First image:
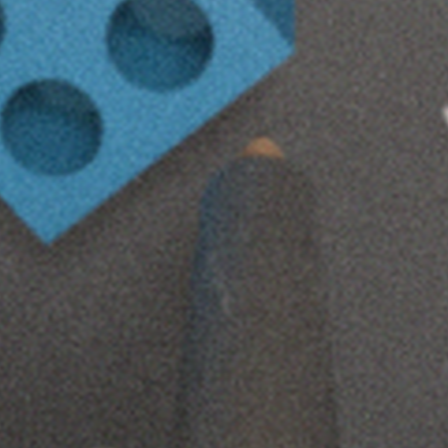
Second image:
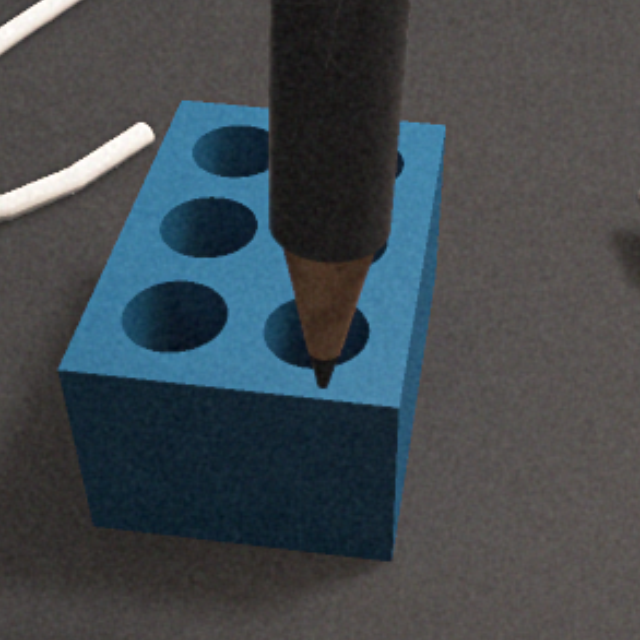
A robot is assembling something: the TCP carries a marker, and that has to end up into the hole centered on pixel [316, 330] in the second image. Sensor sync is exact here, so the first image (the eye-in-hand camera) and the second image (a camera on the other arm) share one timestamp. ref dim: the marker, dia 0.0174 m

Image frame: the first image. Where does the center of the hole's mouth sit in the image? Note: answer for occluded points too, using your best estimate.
(159, 40)
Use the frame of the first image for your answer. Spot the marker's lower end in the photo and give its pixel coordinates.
(261, 137)
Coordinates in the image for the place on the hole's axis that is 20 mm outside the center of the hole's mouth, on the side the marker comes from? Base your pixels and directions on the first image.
(147, 78)
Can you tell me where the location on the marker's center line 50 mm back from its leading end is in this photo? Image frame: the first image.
(259, 258)
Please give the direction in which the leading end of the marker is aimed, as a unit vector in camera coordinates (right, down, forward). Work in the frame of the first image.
[-0.02, -0.28, 0.96]
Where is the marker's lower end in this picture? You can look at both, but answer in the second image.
(322, 385)
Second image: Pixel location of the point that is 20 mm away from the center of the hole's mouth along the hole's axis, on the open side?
(314, 244)
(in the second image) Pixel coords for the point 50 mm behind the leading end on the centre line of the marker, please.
(334, 120)
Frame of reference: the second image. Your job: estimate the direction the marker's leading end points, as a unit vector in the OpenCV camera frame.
[-0.08, 0.74, 0.67]
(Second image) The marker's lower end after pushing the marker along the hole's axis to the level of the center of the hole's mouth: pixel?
(323, 425)
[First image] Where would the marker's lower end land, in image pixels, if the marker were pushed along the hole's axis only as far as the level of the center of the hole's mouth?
(263, 117)
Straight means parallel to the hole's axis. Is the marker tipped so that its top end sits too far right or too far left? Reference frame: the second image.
right
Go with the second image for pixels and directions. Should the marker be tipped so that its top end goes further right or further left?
left
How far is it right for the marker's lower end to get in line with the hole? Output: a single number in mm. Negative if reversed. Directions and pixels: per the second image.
-0.9
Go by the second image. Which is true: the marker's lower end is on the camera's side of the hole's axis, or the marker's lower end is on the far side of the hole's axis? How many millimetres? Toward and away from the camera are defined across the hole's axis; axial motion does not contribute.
Camera's side, 22.6 mm
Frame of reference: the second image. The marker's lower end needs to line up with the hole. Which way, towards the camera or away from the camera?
Away
